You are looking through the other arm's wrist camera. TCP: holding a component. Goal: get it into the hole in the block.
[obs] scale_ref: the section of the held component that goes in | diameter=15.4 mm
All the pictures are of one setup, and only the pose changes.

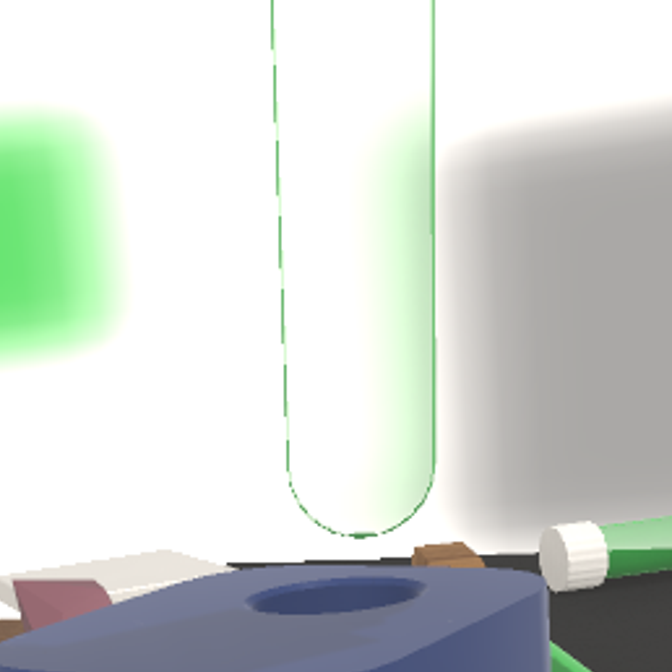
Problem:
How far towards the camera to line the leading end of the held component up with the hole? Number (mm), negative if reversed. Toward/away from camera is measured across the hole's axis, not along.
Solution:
-4.8
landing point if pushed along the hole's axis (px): (366,600)
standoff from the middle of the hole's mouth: 7.0 mm

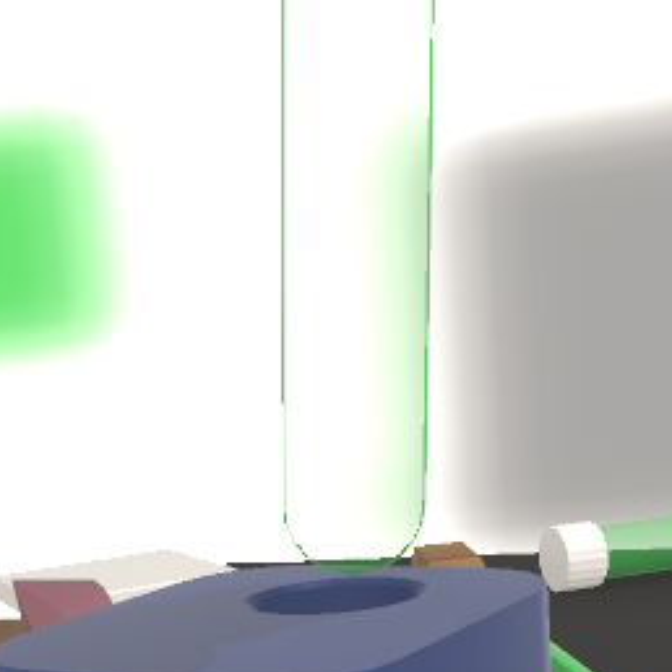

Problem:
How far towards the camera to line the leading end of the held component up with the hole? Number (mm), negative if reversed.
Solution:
-1.1
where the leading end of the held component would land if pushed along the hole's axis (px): (354,594)
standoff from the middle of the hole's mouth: 2.4 mm

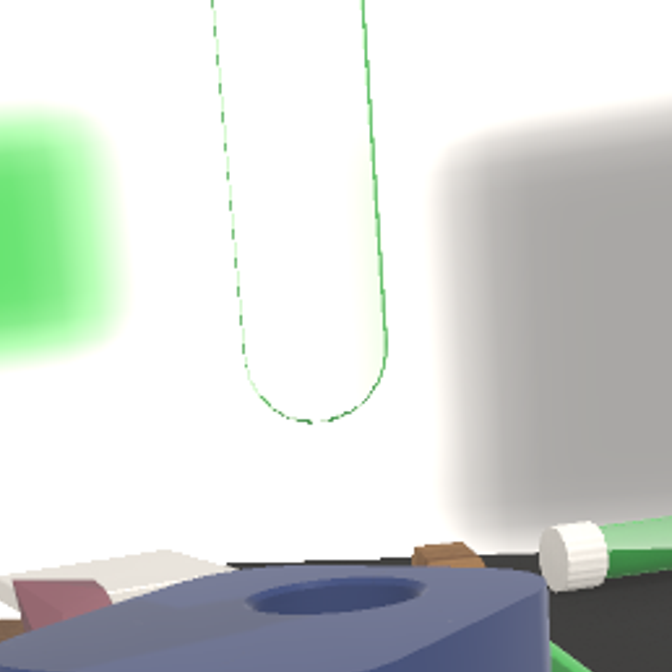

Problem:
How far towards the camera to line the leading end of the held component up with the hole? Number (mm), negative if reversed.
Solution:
0.0
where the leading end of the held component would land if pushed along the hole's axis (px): (334,594)
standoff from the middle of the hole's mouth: 19.0 mm

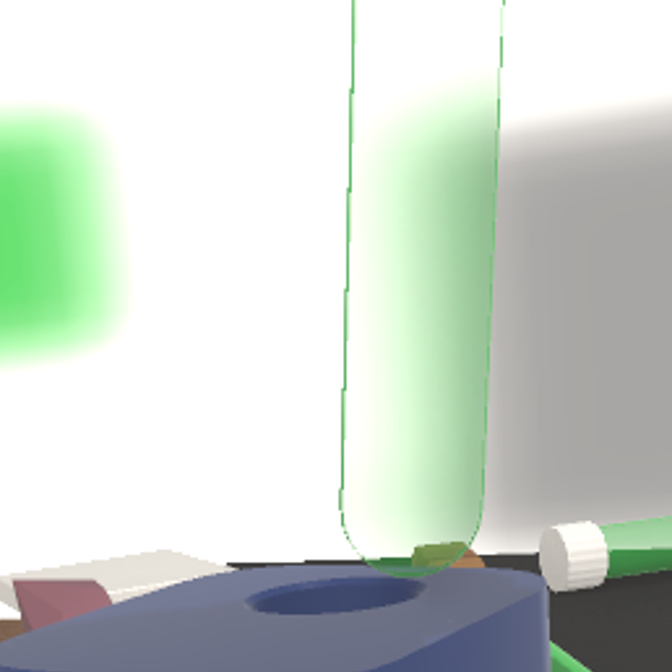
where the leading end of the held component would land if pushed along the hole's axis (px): (408,588)
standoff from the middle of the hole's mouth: 1.4 mm

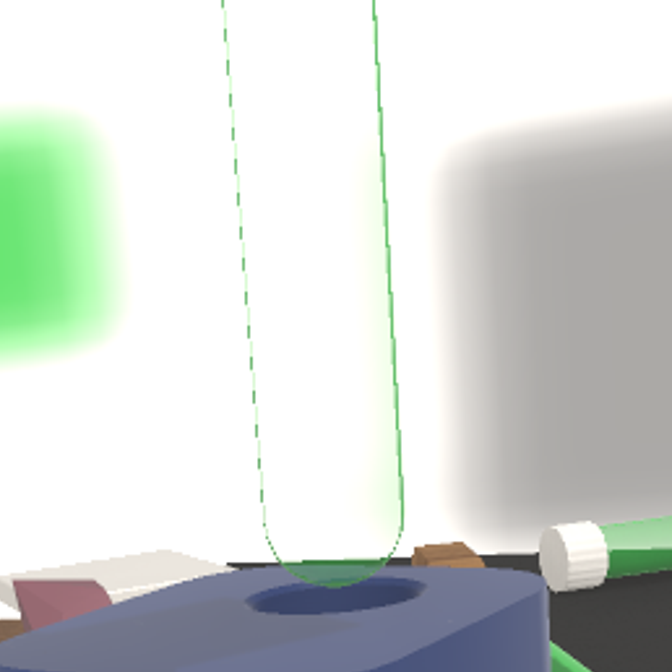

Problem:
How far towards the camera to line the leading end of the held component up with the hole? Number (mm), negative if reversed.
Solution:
-0.4
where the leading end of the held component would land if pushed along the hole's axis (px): (338,595)
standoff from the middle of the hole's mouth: 1.2 mm

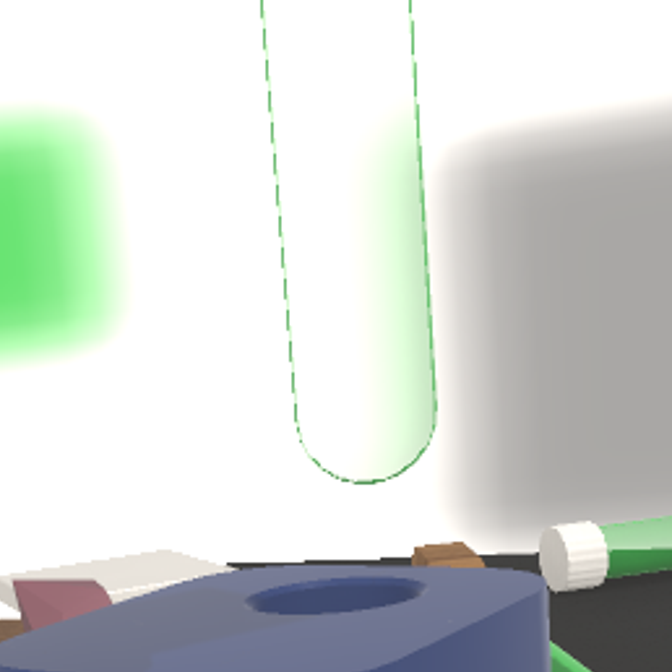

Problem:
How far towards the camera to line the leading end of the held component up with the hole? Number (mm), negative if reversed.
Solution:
3.1
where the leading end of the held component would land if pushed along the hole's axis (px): (377,586)
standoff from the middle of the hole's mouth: 11.6 mm

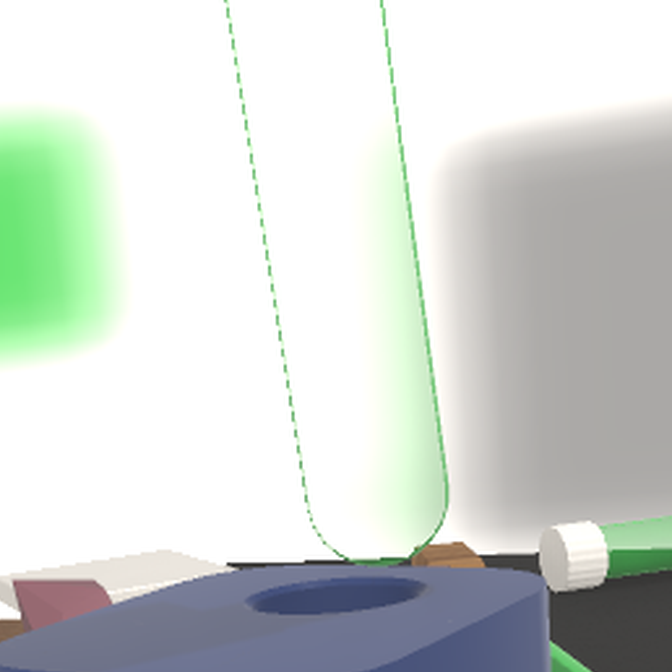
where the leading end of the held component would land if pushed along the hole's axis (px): (388,589)
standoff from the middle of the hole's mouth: 2.9 mm

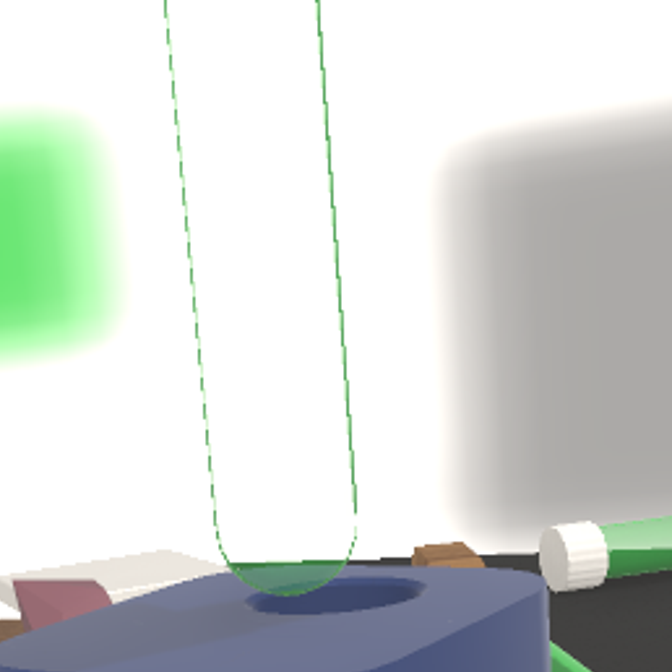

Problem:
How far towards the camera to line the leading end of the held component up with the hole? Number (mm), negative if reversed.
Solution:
-3.7
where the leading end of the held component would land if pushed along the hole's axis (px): (293,604)
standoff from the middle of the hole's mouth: 1.3 mm
